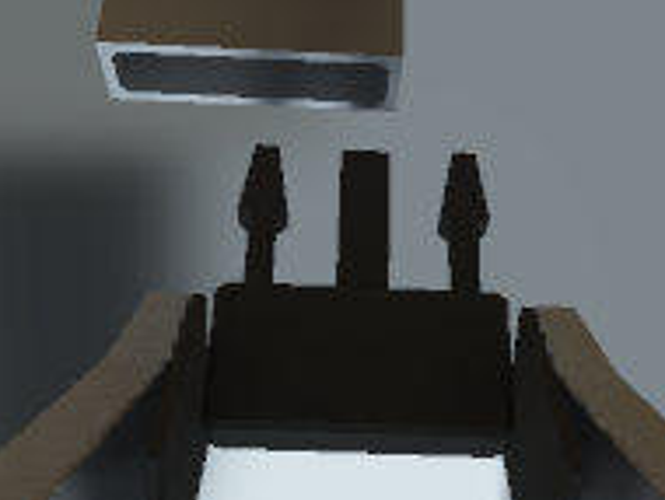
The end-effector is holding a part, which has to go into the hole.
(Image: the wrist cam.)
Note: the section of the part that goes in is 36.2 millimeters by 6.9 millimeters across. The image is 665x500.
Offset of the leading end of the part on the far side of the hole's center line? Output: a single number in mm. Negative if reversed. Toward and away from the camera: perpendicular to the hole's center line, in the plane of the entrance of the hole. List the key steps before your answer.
Leading end at (364, 162), hole at (252, 78)
Gap along the axis ≈ 3.9 mm
Pushed straight in, it lands at (365, 141)
Its miss has a component of 55.0 px further from the camera
Scale that way ≈ 4.32 px/mm
Offset = 55.0 / 4.32 = 12.7 mm
=> +12.7
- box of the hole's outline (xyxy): [109, 50, 390, 103]
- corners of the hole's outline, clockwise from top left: (109, 50), (390, 64), (386, 103), (120, 91)
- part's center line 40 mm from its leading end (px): (358, 413)
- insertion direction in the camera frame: [0.02, -0.90, 0.44]
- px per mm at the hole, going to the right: 7.2
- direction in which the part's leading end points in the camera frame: [0.02, -0.90, 0.44]
